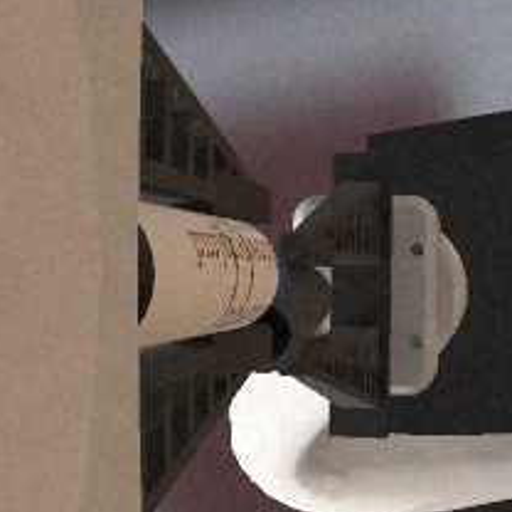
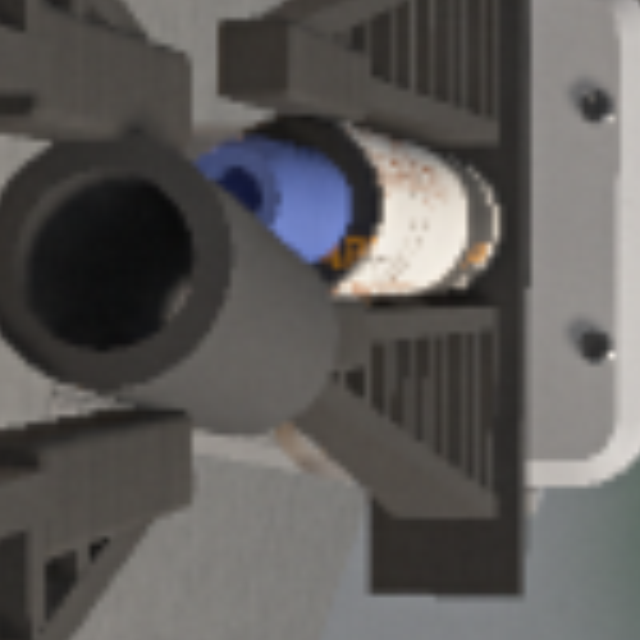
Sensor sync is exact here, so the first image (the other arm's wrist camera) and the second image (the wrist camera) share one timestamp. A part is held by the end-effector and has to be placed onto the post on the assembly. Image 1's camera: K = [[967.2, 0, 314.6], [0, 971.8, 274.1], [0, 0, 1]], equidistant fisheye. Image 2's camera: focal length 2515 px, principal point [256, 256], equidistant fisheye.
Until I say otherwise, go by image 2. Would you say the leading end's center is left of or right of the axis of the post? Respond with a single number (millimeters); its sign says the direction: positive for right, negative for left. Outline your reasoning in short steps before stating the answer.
Leading end at [238, 334], post at [230, 198]
Gap along the axis ≈ 10.4 mm
Pushed straight on, it lands at [264, 332]
Its miss has a component of 34.2 px right
Scale that way ≈ 10.57 px/mm
Offset = 34.2 / 10.57 = 3.2 mm
So: +3.2
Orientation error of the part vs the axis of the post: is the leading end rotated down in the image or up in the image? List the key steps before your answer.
Leading end at [238, 334]
50 mm back along its center line: [107, 261]
If it were straight, that would be at [67, 351]
The difference has a component of 90.1 px up in the image
At about 14.58 px/mm, that's 90.1 / 14.58 = 6.2 mm
Its back end leans asin(6.2 / 50) = 7° that way, so its leading end points down in the image
So: Down
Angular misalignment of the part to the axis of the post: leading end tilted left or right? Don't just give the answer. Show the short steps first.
Leading end at [238, 334]
50 mm back along its center line: [107, 261]
If it were straight, that would be at [67, 351]
The difference has a component of 37.3 px right
At about 13.94 px/mm, that's 37.3 / 13.94 = 2.7 mm
Its back end leans asin(2.7 / 50) = 3° that way, so its leading end points left
So: Left
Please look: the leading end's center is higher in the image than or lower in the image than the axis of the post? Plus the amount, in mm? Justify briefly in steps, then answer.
Leading end at [238, 334], post at [230, 198]
Gap along the axis ≈ 10.4 mm
Pushed straight on, it lands at [264, 332]
Its miss has a component of 134.3 px down in the image
Scale that way ≈ 10.87 px/mm
Offset = 134.3 / 10.87 = 12.4 mm
So: Lower, 12.4 mm
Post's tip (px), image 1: [264, 274]
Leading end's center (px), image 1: [261, 332]
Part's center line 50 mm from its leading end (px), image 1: [298, 297]
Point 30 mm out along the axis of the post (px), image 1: [296, 274]
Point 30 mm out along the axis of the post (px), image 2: [142, 186]
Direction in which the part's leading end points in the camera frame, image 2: [0.17, 0.13, 0.98]
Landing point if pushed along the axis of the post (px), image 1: [248, 335]
